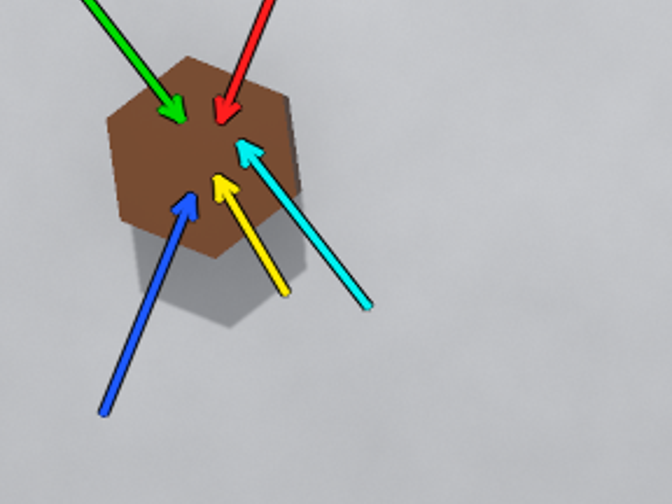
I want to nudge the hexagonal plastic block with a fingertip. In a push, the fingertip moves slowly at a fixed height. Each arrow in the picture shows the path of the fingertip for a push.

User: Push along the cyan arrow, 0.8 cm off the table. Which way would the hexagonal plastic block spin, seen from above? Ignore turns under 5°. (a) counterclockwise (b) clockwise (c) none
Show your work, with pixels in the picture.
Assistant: The push goes from [367, 306] to [241, 144].
In the picture, it goes mostly up.
The center of mass is at [207, 156].
The push's line passes right of the center of mass.
Pushing up, right of the center of mass, turns it counterclockwise.
Answer: a
